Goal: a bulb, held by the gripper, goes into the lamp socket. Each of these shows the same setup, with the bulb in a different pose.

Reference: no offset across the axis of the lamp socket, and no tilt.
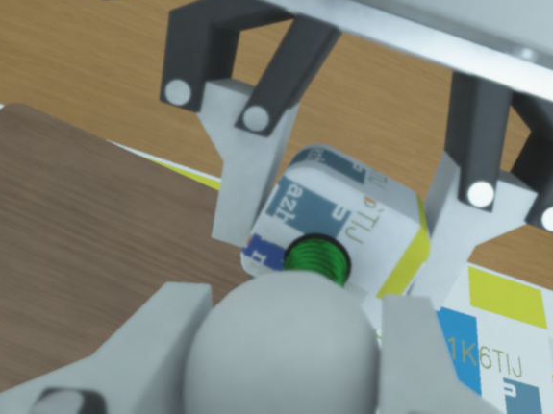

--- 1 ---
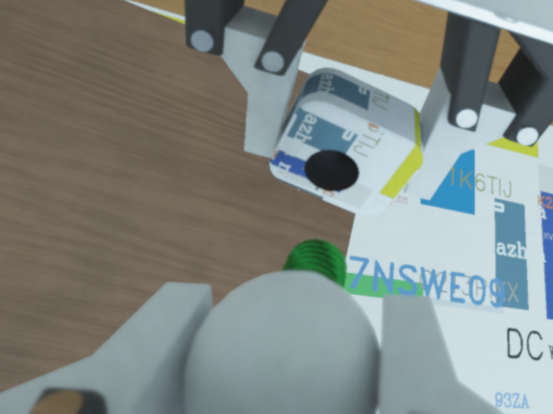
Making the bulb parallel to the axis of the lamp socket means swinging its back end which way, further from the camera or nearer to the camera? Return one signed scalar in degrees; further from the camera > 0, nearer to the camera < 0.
21
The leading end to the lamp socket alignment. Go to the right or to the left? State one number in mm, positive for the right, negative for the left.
-1
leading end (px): (317, 264)
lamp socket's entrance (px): (331, 171)
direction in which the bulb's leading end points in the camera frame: [0.07, -0.26, 0.96]
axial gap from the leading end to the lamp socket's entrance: 28 mm

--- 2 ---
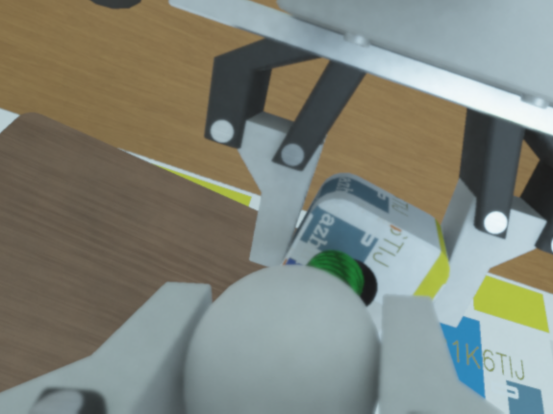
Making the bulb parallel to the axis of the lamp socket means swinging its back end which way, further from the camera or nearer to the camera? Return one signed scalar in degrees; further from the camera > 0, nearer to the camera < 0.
6
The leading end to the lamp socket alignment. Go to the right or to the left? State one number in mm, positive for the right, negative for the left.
3
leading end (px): (334, 277)
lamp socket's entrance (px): (346, 285)
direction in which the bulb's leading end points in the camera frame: [0.19, -0.13, 0.97]
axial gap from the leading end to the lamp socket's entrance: 8 mm

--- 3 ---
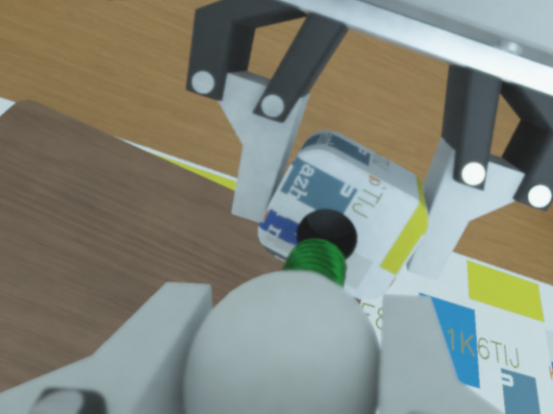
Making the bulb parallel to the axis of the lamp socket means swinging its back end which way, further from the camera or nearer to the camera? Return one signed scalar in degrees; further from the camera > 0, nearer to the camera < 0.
0
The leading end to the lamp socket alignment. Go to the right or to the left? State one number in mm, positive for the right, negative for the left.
0
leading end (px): (316, 264)
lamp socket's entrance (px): (326, 237)
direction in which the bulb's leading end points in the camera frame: [0.07, -0.26, 0.96]
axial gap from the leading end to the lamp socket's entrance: 11 mm

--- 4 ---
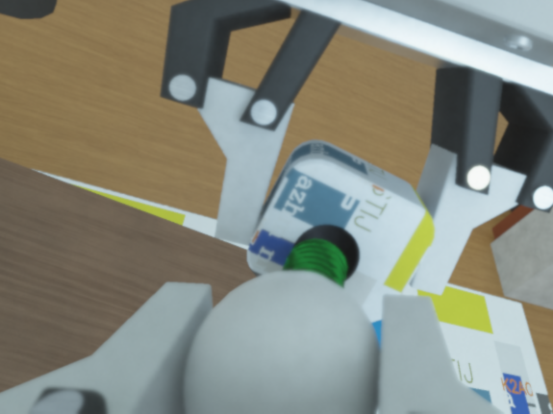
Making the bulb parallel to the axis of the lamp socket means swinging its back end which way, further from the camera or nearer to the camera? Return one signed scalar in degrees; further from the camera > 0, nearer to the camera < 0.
-3
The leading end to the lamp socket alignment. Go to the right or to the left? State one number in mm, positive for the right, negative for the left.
2
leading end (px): (317, 264)
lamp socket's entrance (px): (325, 256)
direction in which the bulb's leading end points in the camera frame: [0.07, -0.26, 0.96]
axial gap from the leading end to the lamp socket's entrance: 1 mm

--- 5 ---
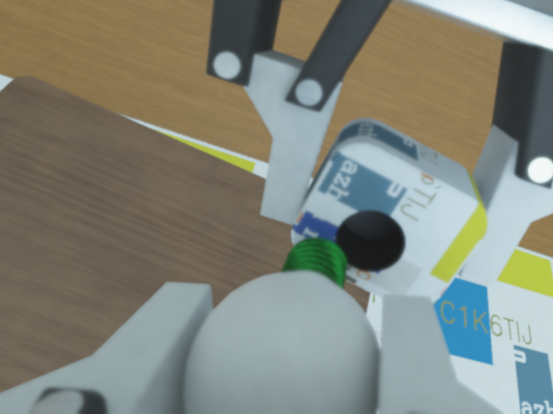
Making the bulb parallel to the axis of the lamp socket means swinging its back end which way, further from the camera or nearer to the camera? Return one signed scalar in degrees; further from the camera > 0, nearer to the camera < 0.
2
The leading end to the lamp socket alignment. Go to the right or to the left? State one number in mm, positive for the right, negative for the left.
9
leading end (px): (317, 262)
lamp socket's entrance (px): (370, 241)
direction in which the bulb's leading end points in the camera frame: [0.07, -0.28, 0.96]
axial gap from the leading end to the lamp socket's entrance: 0 mm

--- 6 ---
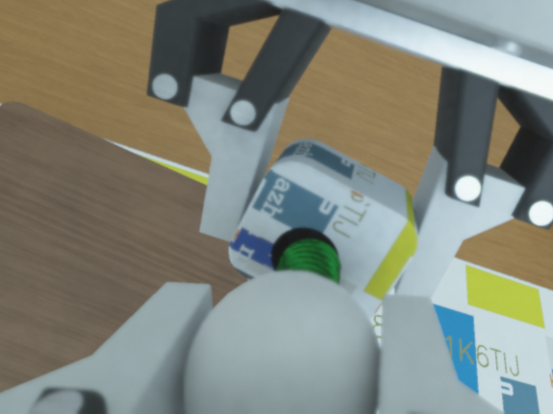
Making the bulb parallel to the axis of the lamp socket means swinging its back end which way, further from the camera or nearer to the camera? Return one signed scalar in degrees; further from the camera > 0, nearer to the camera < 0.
1
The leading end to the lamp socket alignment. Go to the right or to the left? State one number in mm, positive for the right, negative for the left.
-2
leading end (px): (310, 264)
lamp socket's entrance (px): (304, 258)
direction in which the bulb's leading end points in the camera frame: [0.02, -0.26, 0.97]
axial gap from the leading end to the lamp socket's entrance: 0 mm

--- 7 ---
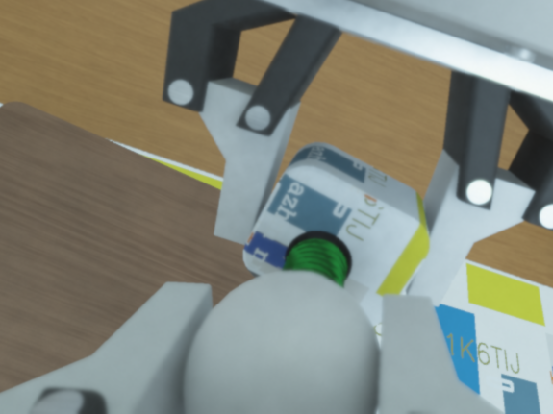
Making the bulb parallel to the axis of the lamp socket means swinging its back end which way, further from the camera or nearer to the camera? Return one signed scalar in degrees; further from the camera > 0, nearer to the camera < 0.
0
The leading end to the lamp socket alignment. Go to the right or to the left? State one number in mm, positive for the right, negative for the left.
0
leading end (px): (317, 264)
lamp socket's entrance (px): (318, 261)
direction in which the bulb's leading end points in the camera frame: [0.07, -0.26, 0.96]
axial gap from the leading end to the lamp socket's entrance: 2 mm
